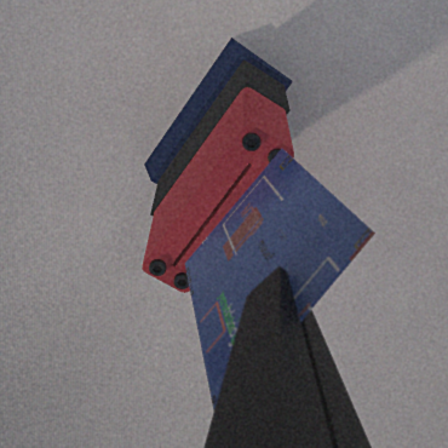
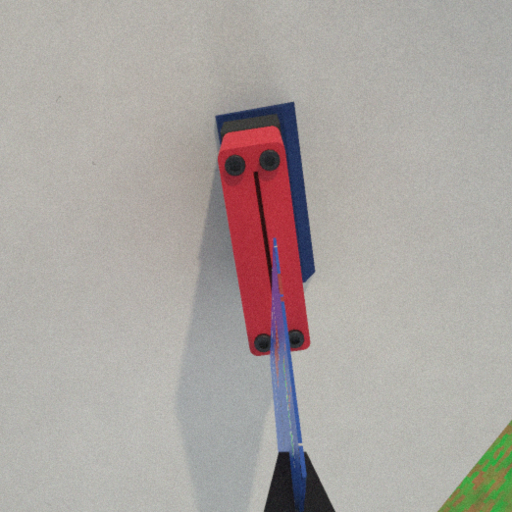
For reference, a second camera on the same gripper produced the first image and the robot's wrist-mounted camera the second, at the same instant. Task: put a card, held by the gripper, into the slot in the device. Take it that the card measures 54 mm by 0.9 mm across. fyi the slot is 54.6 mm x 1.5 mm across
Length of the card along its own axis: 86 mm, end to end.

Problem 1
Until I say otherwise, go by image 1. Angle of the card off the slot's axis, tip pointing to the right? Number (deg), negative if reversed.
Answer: -9
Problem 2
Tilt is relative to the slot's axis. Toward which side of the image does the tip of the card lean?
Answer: Left
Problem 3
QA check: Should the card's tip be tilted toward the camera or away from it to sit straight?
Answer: The tip should be tilted 14° toward the camera.
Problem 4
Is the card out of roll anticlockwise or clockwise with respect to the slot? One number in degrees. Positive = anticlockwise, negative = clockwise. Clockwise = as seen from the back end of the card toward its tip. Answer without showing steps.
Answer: -8
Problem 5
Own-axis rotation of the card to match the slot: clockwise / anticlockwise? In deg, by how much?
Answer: 8 deg anticlockwise
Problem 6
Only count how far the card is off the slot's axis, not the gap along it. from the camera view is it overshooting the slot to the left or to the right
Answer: to the right
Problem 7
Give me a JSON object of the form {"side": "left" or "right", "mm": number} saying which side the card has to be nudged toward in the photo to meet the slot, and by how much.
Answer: {"side": "left", "mm": 8.6}
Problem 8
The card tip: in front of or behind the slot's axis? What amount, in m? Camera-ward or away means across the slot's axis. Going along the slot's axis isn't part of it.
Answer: 0.0129 m in front
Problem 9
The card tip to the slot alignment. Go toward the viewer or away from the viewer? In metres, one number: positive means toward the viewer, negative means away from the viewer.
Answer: -0.0129
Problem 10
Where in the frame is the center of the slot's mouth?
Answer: (210, 217)
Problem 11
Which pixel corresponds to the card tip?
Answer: (234, 206)
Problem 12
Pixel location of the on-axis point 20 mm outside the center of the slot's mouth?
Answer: (208, 247)
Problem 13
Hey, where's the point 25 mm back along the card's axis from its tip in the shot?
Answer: (246, 230)
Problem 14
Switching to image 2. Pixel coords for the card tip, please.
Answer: (272, 304)
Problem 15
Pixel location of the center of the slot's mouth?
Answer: (266, 248)
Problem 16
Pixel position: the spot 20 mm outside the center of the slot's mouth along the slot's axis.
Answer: (268, 269)
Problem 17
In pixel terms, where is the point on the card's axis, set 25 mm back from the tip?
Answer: (278, 357)
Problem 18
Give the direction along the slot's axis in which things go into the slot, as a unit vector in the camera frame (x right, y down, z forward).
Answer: [0.01, -0.34, 0.94]
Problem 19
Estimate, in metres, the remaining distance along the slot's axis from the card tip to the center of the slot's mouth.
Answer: 0.0128 m
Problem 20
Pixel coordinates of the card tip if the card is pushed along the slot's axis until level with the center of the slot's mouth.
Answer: (271, 290)
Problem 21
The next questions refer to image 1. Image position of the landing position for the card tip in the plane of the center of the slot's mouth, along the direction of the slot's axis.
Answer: (234, 188)
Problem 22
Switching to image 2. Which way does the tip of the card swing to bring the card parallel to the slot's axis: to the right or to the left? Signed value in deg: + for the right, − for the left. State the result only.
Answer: 1
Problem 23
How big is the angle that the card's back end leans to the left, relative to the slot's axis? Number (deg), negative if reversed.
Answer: -1
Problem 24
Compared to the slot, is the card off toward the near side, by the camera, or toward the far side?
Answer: Toward the far side, 15.5 mm.
